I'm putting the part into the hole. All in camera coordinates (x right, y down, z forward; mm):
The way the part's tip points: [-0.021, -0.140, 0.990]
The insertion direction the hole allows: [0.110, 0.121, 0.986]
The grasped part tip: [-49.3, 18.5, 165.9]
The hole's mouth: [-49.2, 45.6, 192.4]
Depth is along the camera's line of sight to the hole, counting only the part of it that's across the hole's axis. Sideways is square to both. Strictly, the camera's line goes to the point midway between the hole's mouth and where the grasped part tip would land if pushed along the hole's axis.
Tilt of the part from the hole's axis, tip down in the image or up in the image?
Up
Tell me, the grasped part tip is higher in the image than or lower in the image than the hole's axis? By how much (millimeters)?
Higher, 23 mm
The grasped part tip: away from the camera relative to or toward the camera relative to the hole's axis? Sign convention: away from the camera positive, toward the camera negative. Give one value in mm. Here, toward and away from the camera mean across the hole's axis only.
-7
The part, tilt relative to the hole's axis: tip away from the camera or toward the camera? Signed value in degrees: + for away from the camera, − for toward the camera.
5
